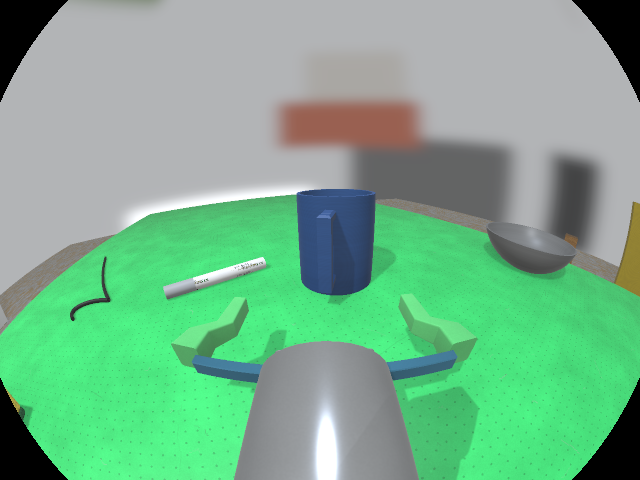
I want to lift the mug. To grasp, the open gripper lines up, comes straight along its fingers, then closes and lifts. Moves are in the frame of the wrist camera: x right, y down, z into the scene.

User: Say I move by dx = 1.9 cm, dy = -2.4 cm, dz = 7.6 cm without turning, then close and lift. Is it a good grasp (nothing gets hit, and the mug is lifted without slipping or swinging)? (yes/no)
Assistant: yes

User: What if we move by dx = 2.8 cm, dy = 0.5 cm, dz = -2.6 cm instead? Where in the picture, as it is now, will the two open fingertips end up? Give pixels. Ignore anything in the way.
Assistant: [281, 328] and [453, 315]

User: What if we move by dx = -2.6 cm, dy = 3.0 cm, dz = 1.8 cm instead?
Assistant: [227, 331] and [356, 334]

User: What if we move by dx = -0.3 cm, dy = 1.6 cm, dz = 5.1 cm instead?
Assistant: [263, 305] and [375, 303]
